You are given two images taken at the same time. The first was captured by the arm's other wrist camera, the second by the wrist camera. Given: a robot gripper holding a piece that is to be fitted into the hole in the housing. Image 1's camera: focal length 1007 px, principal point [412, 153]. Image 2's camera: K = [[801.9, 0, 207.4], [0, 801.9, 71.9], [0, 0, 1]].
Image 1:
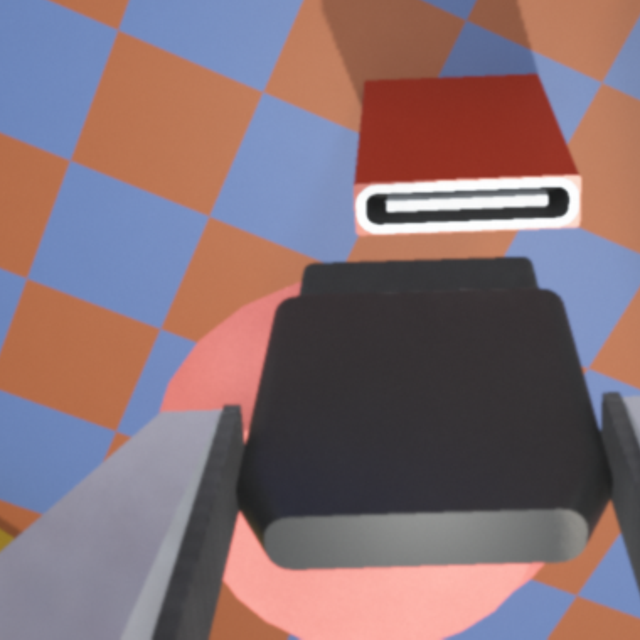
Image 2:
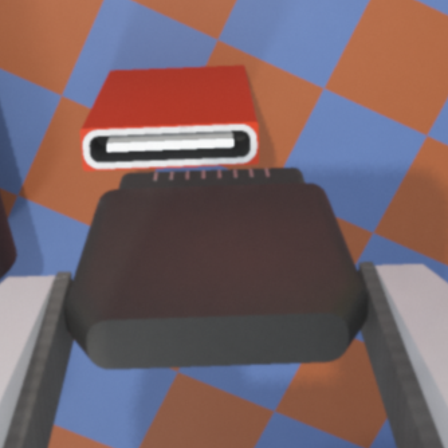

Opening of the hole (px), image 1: [467, 205]
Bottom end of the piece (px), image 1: [418, 274]
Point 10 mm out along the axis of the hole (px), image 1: [472, 237]
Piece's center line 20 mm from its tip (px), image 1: [420, 364]
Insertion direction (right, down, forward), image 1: [-0.01, -0.38, 0.92]
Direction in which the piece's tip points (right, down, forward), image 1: [-0.01, -0.38, 0.92]
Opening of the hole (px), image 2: [170, 146]
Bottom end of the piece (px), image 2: [211, 183]
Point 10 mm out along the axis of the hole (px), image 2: [167, 164]
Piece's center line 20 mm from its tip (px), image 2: [213, 235]
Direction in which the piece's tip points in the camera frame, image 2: [-0.01, -0.23, 0.97]
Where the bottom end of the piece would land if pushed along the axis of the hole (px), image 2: [210, 144]
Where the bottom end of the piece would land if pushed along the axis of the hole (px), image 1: [415, 208]
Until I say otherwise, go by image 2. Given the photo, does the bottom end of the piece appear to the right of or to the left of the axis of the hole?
Right
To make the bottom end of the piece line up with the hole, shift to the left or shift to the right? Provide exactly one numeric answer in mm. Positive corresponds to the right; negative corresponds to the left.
-7.6
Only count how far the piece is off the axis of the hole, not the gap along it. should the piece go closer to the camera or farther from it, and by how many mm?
farther from the camera, 0.8 mm
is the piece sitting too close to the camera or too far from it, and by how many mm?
too close to the camera, 0.8 mm
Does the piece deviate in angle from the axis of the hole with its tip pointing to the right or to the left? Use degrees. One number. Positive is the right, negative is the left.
0
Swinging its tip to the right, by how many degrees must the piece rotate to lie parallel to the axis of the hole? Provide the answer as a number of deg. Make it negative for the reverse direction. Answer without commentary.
0
